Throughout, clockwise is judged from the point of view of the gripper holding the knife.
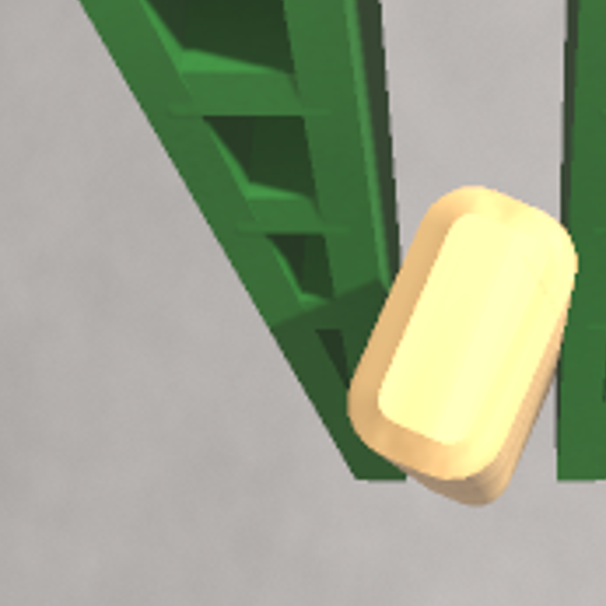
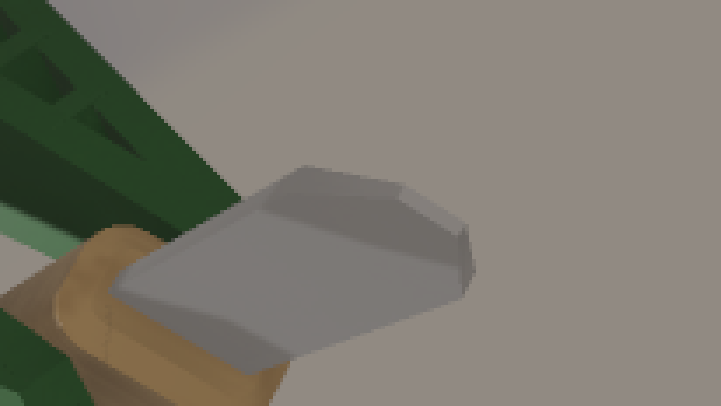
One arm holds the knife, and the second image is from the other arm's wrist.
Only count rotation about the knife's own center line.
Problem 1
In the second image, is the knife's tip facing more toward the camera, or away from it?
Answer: toward

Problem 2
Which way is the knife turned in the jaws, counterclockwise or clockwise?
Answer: clockwise
